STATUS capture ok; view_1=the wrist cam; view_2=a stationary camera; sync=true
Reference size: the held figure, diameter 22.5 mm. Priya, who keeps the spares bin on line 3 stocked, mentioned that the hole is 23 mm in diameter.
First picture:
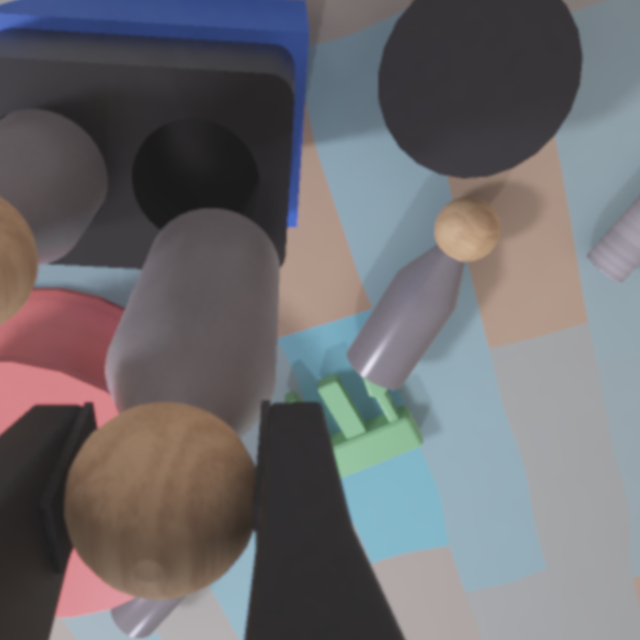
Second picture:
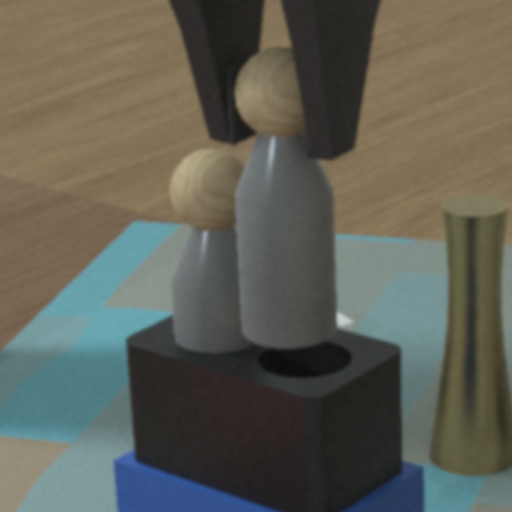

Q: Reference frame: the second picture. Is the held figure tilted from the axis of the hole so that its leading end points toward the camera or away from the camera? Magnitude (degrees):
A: 0.4 degrees away

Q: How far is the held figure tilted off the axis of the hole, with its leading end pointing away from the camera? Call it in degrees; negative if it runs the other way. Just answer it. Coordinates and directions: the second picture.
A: +0.4

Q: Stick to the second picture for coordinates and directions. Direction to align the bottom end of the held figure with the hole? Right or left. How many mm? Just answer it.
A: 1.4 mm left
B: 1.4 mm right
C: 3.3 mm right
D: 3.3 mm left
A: C

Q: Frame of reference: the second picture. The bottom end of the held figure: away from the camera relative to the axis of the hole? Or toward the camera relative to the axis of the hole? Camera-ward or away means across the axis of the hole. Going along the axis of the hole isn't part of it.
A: Toward

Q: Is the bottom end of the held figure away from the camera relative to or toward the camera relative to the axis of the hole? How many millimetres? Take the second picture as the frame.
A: 11.5 mm toward
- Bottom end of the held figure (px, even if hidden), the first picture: [214, 269]
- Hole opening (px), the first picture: [195, 183]
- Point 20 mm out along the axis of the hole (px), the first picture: [181, 223]
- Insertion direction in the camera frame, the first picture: [0.00, -0.49, 0.87]
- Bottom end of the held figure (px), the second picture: [289, 330]
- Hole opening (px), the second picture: [304, 358]
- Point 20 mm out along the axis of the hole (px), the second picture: [302, 282]
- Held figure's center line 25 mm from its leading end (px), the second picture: [285, 230]
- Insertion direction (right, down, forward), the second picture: [0.05, 0.91, 0.41]
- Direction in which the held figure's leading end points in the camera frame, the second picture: [0.05, 0.91, 0.41]
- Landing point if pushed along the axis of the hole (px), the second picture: [291, 378]
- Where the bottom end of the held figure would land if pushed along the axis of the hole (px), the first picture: [221, 241]
